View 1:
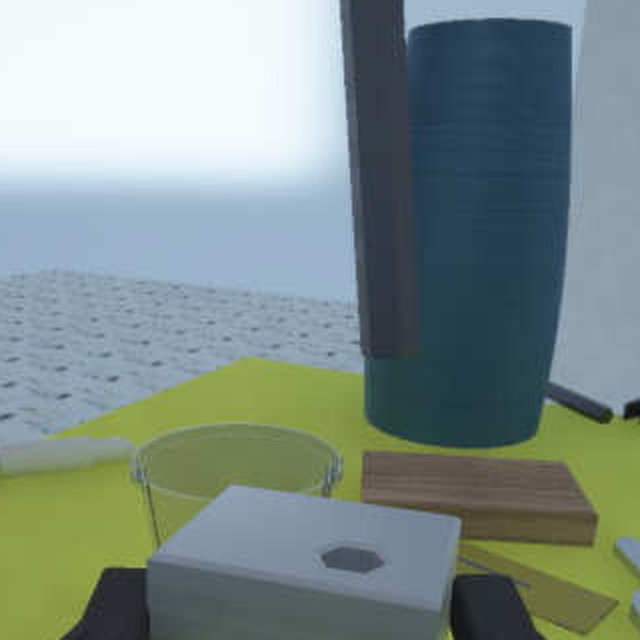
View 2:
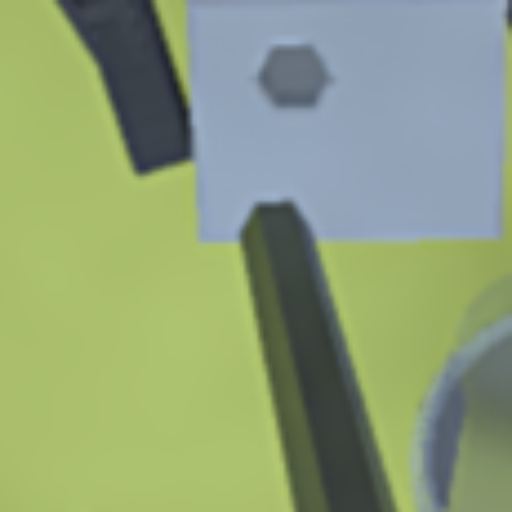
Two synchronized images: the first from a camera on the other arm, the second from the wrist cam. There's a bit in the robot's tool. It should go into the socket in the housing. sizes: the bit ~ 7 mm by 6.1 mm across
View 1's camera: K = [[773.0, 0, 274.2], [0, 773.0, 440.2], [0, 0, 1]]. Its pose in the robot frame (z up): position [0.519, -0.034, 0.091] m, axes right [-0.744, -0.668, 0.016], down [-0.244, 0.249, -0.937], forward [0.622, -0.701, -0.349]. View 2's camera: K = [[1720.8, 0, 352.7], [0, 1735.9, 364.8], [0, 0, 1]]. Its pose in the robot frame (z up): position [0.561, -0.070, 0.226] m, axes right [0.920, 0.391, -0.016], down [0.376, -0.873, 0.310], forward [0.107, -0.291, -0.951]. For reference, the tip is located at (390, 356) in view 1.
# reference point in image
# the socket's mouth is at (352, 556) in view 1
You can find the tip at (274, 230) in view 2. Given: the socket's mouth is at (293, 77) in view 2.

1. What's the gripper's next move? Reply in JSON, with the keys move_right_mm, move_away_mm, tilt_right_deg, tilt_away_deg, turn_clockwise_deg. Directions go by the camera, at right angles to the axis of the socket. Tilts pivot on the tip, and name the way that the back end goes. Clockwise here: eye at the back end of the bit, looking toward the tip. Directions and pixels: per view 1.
{"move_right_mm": -2.7, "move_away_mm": -9.2, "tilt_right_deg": 7, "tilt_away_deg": -6, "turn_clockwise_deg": 0}
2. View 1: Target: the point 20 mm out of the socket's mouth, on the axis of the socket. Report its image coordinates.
(363, 384)
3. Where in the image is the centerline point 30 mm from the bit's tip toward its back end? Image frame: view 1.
(375, 84)
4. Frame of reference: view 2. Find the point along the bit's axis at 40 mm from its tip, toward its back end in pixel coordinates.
(327, 436)
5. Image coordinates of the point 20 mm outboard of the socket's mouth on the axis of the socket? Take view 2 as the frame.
(284, 125)
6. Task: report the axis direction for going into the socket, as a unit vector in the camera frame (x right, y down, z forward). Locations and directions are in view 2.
[0.01, -0.37, 0.93]
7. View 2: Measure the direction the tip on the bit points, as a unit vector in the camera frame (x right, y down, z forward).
[-0.14, -0.44, 0.89]
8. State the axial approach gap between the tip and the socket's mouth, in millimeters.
21.6 mm
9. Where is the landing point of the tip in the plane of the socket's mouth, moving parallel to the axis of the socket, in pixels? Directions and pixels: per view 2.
(285, 167)
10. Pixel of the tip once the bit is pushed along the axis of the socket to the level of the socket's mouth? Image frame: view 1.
(377, 527)
